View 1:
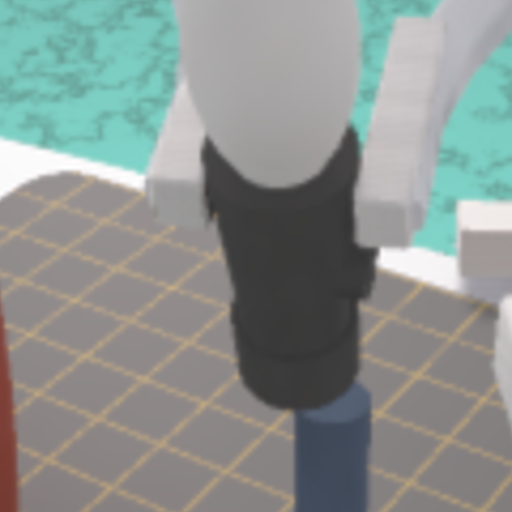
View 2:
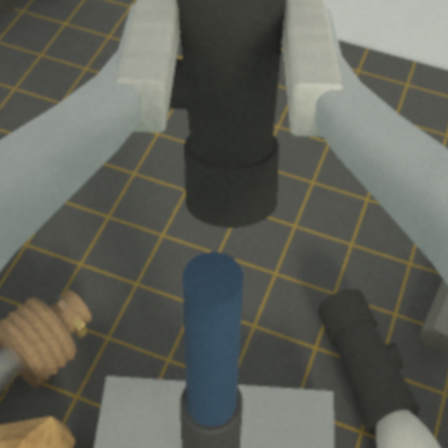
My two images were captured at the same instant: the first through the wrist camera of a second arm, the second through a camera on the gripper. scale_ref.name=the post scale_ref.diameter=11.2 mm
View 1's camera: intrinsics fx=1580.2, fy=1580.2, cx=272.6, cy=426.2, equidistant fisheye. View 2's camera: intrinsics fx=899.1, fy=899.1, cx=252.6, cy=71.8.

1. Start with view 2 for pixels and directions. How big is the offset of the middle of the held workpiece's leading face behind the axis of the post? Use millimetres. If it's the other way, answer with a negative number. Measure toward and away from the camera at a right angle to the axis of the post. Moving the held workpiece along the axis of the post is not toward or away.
8
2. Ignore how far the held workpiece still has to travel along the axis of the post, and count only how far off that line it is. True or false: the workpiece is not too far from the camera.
False
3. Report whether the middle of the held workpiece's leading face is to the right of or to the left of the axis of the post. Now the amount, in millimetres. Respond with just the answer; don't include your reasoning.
3 mm right
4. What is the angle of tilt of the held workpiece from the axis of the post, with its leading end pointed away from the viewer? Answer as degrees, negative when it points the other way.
-20
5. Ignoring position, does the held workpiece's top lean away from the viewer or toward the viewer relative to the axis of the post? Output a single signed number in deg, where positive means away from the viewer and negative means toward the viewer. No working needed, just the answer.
20
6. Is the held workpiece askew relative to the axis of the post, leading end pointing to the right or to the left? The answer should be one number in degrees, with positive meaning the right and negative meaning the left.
1
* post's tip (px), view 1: x=332, y=398
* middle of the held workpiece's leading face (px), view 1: x=299, y=361
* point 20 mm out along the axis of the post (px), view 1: x=333, y=281
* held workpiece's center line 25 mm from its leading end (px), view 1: x=288, y=245
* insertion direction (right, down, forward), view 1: [0.01, 0.79, 0.61]
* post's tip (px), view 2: x=212, y=277
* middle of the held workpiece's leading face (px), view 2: x=231, y=202
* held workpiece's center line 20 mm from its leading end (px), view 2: x=231, y=103
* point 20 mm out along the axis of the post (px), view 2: x=213, y=213
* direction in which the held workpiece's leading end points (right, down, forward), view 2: [-0.01, 0.90, 0.43]
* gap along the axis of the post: 12 mm
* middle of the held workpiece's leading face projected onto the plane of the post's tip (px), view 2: x=230, y=239
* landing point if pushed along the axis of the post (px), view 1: x=299, y=431
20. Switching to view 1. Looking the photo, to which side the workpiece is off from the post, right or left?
Left
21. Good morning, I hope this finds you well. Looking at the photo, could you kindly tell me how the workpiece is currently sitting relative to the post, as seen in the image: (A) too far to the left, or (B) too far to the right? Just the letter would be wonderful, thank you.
A
